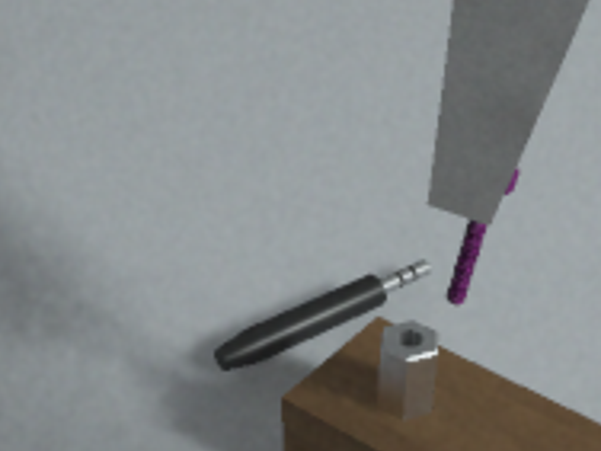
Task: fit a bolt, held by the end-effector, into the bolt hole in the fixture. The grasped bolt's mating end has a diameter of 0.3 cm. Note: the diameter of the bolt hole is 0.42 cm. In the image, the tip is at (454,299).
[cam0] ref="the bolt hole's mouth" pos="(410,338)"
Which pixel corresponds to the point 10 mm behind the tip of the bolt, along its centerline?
(471,245)

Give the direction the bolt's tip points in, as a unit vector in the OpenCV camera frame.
[-0.18, 0.80, 0.58]

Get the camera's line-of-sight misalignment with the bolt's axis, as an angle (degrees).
57 degrees

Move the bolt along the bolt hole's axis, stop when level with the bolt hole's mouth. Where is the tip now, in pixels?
(450,337)

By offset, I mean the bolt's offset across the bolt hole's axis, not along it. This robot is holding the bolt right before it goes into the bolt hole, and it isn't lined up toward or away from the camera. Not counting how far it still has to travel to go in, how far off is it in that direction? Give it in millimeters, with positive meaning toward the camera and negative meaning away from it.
-1.2 mm

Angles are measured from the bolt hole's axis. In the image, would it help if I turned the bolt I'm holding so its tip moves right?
Yes

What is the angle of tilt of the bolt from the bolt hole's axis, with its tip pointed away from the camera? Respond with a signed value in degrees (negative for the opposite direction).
-4
